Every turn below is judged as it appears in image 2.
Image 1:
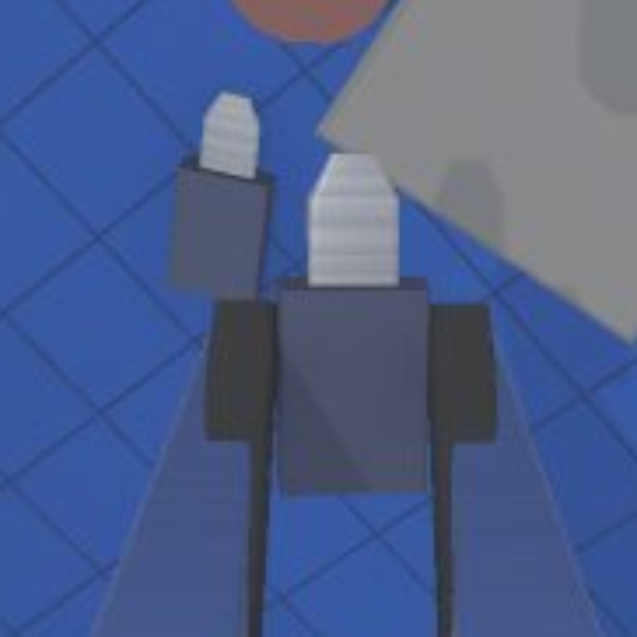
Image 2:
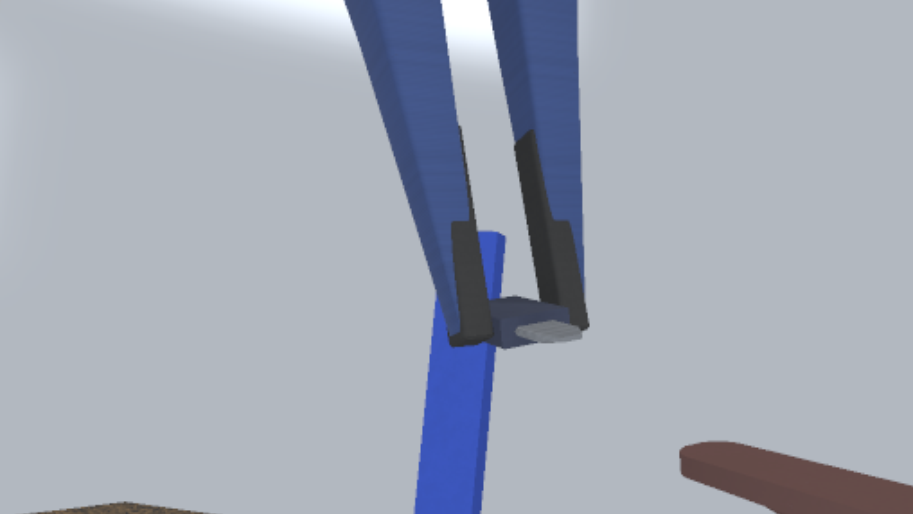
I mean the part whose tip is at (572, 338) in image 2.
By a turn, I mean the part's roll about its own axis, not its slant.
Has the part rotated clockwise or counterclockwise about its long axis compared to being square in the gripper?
counterclockwise
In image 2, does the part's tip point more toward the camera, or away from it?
toward
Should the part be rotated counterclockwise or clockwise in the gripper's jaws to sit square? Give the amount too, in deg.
5° clockwise
